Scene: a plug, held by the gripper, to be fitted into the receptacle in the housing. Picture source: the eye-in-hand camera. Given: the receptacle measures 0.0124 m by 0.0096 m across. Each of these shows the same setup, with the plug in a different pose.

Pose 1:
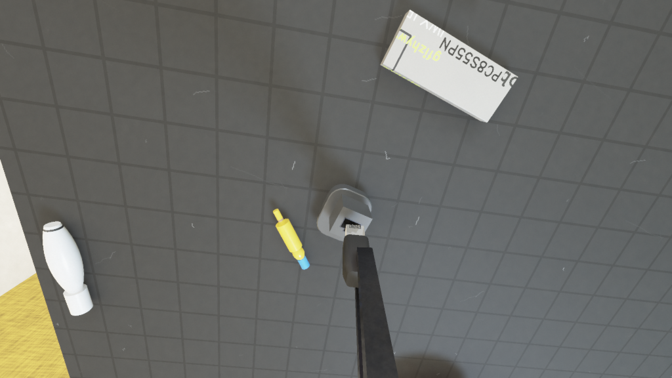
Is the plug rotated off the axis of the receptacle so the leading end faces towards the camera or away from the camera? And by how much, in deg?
5° towards
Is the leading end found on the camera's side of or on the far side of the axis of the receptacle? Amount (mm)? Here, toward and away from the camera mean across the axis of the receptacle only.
2.9 mm to the camera's side
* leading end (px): (354, 228)
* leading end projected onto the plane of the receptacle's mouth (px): (353, 221)
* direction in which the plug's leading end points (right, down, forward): [0.02, -0.46, 0.89]

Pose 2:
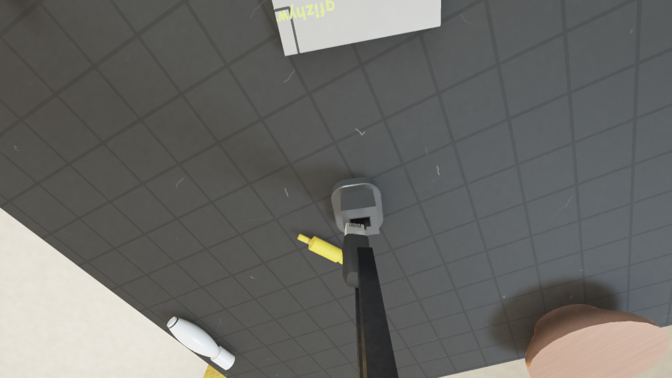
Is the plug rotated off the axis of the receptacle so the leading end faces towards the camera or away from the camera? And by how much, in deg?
0°
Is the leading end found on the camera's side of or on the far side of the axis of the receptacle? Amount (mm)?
3.3 mm to the far side
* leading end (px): (354, 227)
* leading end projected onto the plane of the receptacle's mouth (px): (354, 227)
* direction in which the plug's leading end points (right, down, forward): [0.01, -0.49, 0.87]

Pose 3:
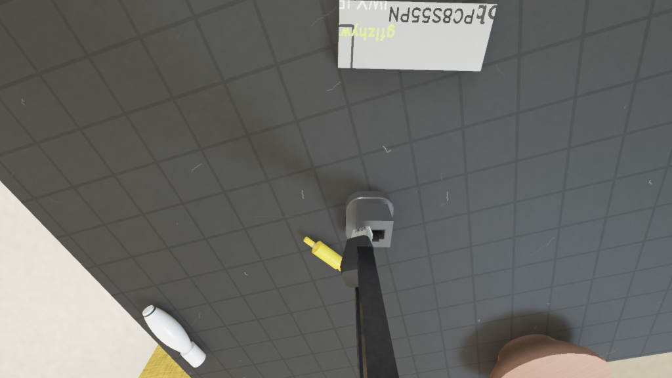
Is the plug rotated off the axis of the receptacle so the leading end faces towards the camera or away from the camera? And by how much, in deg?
5° away
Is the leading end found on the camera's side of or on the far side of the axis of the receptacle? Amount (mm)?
6.5 mm to the camera's side
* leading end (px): (362, 231)
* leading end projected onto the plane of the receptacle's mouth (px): (362, 228)
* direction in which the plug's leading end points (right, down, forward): [0.19, -0.40, 0.89]

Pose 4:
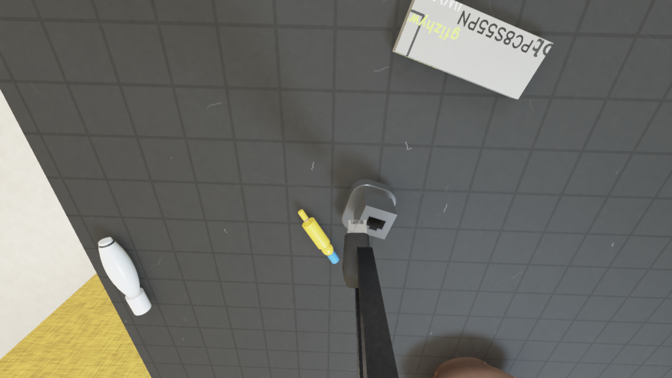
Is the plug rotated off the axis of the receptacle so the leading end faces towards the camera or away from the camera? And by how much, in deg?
7° towards
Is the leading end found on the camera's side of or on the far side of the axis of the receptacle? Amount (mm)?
7.8 mm to the camera's side
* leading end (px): (357, 223)
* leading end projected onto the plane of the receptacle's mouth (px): (356, 215)
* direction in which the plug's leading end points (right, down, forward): [0.08, -0.57, 0.81]

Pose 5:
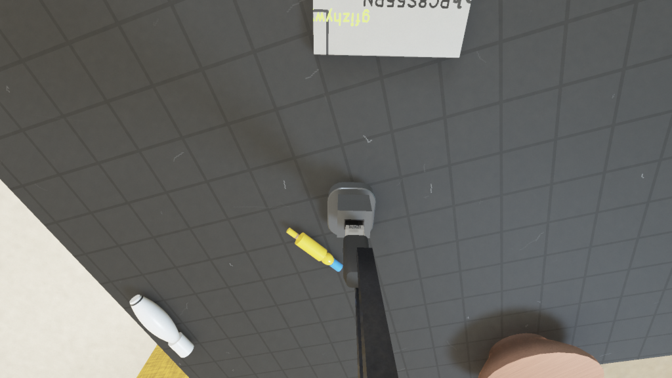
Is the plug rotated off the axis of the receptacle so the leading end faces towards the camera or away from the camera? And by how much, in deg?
0°
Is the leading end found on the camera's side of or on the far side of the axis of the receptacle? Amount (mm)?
0.0 mm
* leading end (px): (354, 229)
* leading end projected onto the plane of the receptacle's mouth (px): (354, 224)
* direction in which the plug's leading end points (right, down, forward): [0.02, -0.46, 0.89]

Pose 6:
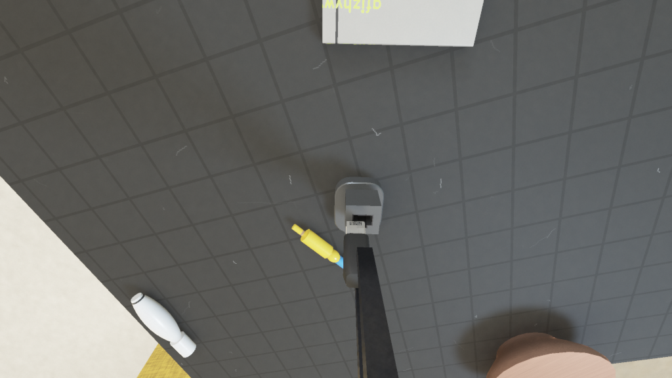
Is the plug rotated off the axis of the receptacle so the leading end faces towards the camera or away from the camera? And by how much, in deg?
5° towards
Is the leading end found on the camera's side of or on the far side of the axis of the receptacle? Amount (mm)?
1.8 mm to the far side
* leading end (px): (355, 225)
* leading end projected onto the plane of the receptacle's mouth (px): (355, 223)
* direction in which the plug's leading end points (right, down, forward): [0.03, -0.54, 0.84]

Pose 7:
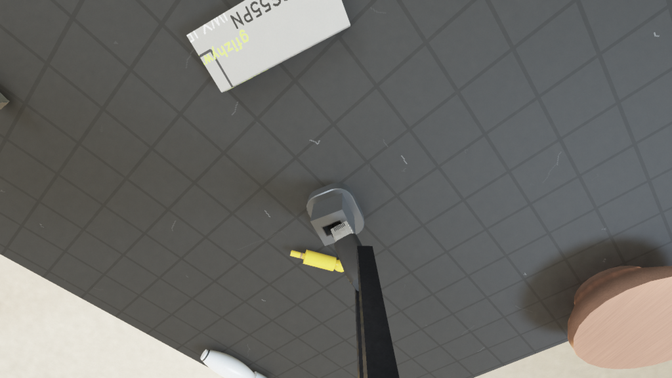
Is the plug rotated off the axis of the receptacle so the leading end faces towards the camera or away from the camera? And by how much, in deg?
4° towards
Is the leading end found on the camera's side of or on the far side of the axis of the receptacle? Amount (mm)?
1.9 mm to the camera's side
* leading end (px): (340, 228)
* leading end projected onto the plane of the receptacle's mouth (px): (340, 226)
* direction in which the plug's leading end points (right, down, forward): [-0.27, -0.51, 0.82]

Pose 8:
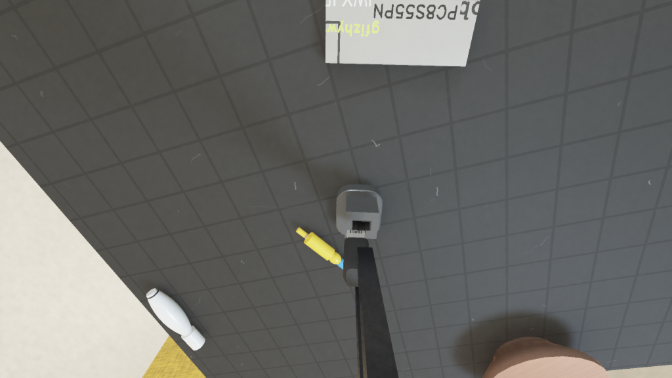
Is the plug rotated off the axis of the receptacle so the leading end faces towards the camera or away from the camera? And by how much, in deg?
7° away
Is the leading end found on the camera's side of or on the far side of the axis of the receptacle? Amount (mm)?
0.6 mm to the camera's side
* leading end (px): (355, 234)
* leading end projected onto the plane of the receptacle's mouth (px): (355, 225)
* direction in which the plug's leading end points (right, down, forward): [0.05, -0.34, 0.94]
